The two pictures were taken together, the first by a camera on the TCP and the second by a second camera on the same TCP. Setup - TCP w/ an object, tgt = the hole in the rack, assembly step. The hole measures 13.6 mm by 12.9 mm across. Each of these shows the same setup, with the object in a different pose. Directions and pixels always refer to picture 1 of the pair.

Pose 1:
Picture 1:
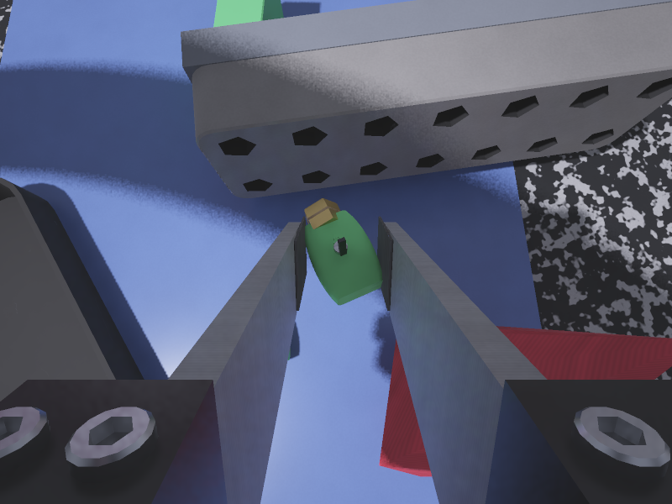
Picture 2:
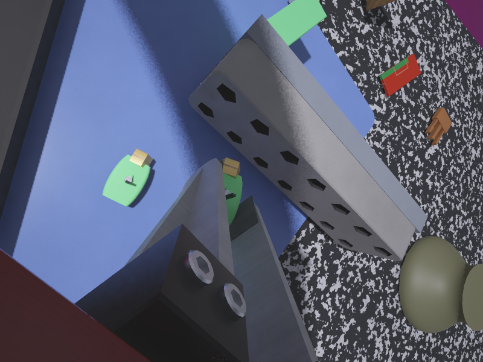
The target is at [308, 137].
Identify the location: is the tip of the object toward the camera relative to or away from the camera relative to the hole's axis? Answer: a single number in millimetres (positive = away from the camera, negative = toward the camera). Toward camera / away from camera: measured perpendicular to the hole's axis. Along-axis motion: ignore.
+4.7
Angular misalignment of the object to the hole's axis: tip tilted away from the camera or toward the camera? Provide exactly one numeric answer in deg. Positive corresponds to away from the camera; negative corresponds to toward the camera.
+12.0
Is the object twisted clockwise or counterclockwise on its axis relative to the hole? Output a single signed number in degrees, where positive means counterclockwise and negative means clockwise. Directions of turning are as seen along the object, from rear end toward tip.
-0.4
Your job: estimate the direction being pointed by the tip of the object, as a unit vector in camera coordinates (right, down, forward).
[-0.40, -0.82, 0.41]

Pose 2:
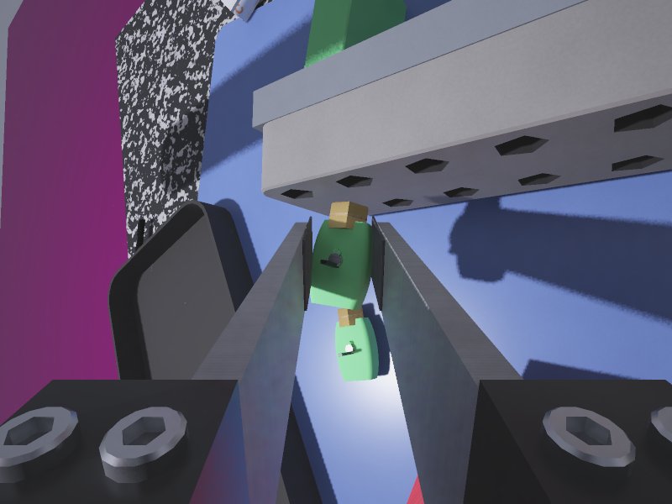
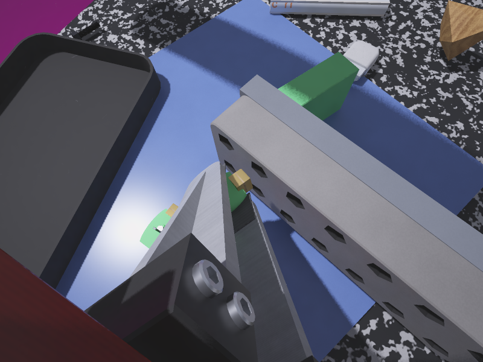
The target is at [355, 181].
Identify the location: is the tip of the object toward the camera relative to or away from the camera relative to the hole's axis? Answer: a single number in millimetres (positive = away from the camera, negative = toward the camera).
+0.5
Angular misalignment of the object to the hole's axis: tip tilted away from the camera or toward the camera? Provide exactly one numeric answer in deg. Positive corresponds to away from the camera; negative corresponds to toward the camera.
-0.8
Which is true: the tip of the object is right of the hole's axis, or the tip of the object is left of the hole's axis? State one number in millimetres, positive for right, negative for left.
-1.8
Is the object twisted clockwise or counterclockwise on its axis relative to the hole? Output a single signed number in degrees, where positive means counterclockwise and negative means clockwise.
-12.4
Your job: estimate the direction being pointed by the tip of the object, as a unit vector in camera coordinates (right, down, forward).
[0.15, -0.98, 0.11]

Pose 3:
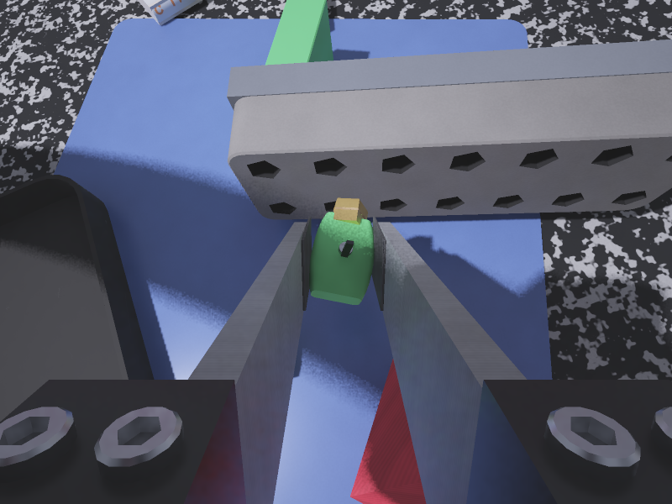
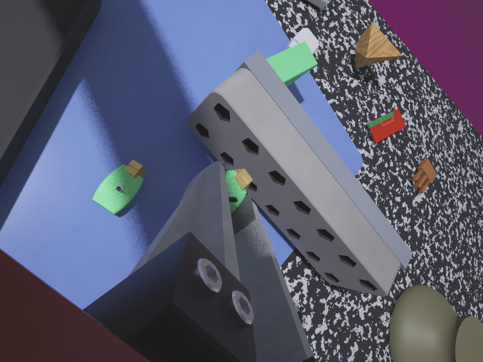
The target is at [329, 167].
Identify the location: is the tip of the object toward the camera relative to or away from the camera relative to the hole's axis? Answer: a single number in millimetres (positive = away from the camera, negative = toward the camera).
-5.6
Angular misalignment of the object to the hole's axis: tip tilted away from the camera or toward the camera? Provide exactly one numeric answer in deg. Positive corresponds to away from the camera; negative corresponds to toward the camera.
+6.2
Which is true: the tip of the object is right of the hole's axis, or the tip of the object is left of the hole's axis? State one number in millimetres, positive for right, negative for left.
+8.0
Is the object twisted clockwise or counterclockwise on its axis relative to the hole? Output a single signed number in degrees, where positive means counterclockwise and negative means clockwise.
-14.3
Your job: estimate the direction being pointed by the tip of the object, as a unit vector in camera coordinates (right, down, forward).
[0.15, -0.89, 0.44]
